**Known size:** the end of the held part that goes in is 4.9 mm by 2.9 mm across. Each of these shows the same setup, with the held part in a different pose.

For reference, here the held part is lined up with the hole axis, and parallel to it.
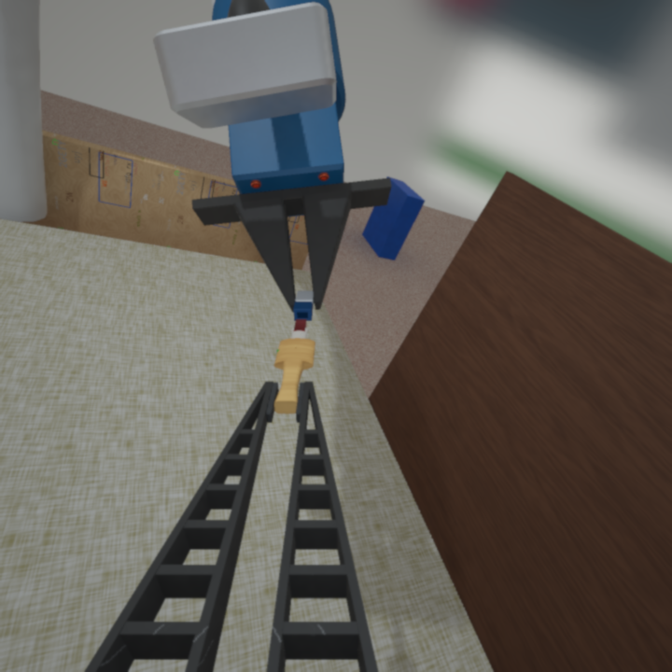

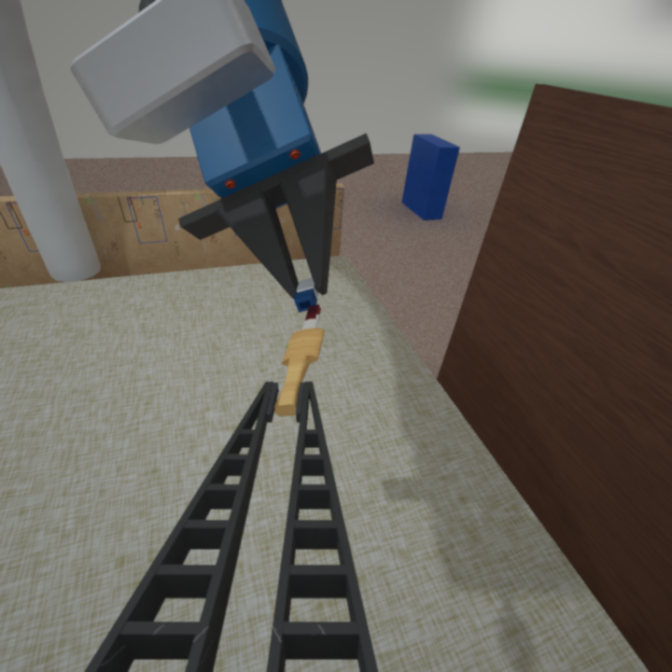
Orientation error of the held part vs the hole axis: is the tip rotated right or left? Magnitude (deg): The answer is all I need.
right, 3°
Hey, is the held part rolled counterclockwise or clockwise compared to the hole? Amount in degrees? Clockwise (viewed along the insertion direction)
0°
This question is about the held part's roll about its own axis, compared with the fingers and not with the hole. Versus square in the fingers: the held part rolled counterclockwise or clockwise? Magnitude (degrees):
counterclockwise, 17°
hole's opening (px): (304, 305)
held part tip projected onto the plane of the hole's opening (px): (315, 305)
